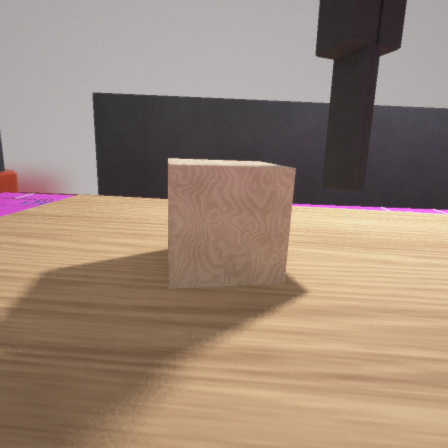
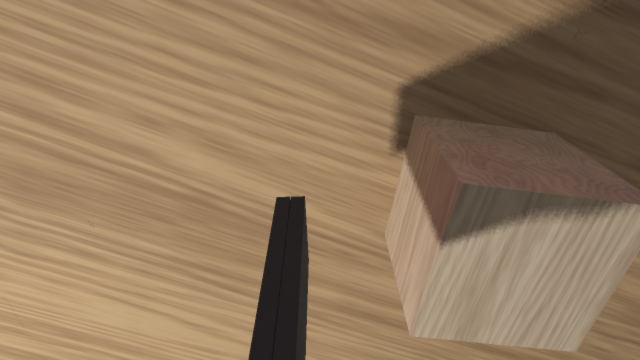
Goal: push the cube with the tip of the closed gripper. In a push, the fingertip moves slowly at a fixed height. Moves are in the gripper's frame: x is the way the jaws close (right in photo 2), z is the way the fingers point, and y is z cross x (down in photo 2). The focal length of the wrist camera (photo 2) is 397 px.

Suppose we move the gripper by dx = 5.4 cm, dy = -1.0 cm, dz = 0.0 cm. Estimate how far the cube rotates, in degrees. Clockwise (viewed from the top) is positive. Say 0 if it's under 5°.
13

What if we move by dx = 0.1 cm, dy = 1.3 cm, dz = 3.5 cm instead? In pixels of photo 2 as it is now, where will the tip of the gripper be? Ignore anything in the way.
[302, 201]

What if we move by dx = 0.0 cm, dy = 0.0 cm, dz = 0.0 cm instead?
[293, 228]

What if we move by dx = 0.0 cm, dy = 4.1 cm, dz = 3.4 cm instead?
[304, 258]

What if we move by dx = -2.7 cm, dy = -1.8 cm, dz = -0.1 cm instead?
[192, 182]
